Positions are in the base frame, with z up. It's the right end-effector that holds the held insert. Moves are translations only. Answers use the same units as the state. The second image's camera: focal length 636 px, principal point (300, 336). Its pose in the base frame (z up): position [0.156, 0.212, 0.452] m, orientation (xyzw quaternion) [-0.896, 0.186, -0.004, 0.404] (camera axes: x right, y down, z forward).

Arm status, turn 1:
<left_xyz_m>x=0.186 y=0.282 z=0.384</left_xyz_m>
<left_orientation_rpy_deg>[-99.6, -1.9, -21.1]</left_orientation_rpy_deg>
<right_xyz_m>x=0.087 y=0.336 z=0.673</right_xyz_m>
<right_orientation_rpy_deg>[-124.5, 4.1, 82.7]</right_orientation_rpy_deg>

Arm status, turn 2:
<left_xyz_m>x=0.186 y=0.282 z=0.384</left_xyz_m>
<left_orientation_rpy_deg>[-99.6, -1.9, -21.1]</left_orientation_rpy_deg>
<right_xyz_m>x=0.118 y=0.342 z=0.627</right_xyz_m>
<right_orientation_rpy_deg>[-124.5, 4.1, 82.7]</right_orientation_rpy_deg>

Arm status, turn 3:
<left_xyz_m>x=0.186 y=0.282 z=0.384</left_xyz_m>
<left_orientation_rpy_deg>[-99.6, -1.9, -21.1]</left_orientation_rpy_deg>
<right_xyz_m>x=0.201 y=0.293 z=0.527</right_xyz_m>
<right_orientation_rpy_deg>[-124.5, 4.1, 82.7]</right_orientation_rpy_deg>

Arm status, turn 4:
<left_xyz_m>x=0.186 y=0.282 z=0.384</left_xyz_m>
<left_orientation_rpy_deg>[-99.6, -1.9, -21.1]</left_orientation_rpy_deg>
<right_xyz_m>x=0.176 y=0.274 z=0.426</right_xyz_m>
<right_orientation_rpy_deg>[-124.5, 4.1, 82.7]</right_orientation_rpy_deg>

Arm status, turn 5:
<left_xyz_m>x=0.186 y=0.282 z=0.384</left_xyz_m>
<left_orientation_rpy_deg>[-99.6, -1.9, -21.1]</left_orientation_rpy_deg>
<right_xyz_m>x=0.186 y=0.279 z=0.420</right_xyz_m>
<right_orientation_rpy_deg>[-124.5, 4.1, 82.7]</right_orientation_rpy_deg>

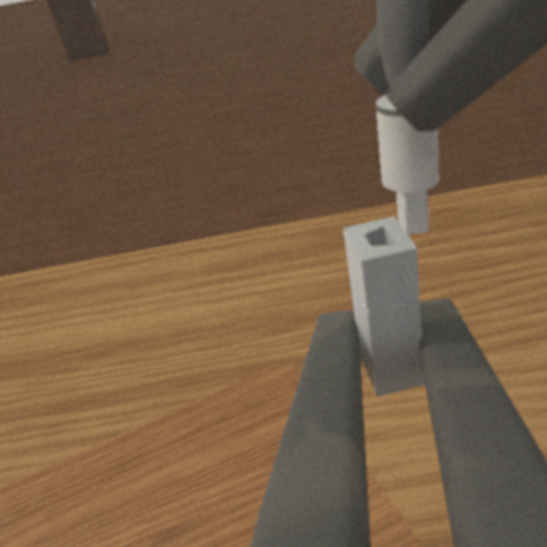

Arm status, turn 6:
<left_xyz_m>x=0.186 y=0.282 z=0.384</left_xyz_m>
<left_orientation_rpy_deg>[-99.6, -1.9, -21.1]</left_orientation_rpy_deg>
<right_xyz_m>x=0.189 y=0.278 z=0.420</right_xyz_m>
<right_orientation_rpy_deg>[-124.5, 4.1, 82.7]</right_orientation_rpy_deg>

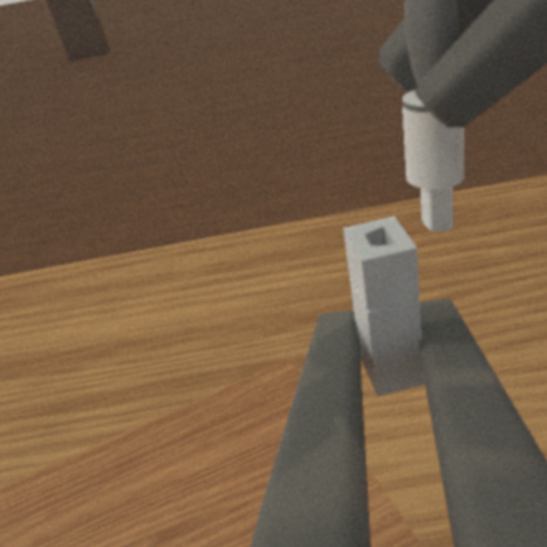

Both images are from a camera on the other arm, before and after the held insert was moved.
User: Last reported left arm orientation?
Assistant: [-99.6, -1.9, -21.1]
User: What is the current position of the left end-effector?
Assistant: x=0.186 y=0.282 z=0.384
